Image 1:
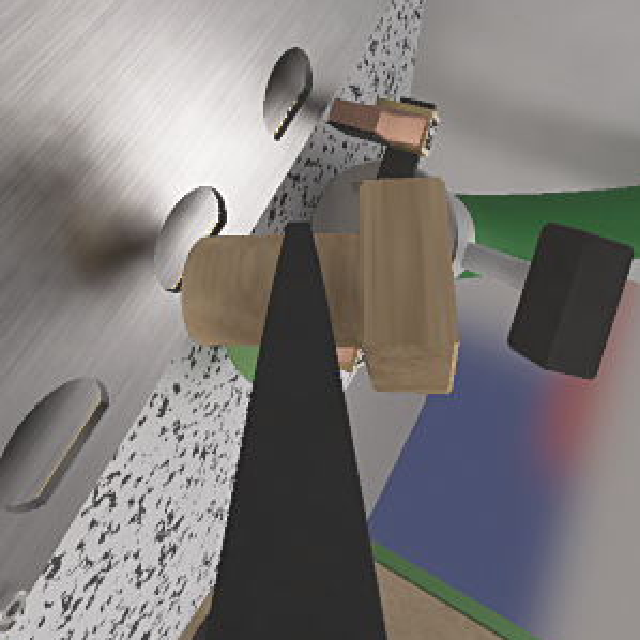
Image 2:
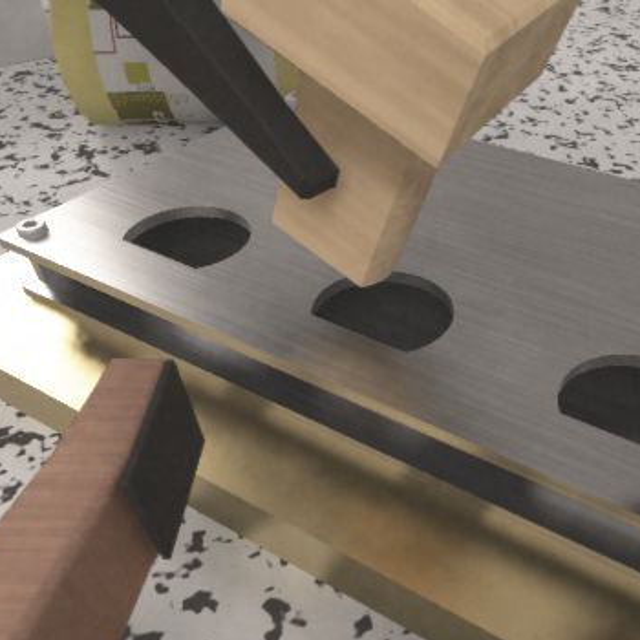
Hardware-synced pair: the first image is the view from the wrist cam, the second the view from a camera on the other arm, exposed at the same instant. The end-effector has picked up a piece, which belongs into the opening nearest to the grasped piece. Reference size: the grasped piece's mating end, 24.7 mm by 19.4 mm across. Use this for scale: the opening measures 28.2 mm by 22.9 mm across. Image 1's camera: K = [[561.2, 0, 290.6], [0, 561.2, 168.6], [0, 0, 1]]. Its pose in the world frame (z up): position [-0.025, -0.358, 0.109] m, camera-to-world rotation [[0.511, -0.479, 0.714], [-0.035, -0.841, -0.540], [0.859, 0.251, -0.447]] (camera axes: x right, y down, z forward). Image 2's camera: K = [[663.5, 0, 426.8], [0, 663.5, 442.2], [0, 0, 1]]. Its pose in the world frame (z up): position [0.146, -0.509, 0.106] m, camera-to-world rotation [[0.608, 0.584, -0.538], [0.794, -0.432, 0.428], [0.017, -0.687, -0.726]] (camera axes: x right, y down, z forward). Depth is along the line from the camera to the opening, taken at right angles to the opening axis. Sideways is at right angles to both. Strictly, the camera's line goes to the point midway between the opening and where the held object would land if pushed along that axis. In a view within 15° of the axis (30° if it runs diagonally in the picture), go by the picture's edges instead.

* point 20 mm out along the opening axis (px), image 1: (259, 265)
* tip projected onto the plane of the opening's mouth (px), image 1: (165, 274)
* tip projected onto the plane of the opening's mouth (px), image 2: (340, 288)
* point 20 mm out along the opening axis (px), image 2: (379, 214)

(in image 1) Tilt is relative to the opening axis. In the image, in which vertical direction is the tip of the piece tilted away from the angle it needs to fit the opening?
Down

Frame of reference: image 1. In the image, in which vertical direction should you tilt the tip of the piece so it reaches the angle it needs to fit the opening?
Up
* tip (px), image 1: (199, 289)
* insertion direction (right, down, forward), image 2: [-0.02, 0.69, 0.73]

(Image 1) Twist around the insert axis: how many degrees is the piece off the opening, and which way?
2°, counterclockwise

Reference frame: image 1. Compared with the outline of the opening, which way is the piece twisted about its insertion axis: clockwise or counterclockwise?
It's twisted counterclockwise.
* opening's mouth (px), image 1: (193, 239)
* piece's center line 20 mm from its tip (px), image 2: (362, 156)

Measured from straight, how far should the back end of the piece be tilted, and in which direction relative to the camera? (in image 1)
9°, toward the camera

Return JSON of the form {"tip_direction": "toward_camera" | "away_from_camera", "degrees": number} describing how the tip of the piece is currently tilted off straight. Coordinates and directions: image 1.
{"tip_direction": "toward_camera", "degrees": 9}
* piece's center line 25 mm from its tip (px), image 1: (305, 289)
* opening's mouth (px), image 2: (382, 309)

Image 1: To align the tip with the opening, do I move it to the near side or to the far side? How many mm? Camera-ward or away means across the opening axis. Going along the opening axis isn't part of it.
5 mm to the far side
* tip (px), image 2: (336, 240)

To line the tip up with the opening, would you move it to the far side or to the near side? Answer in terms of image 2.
near side

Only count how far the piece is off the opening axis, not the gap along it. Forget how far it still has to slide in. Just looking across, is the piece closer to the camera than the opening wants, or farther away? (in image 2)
farther away

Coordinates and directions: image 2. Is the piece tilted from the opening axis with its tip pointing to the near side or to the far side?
far side

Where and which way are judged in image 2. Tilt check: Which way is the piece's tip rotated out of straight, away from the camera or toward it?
The tip is rotated 16° away from the camera.
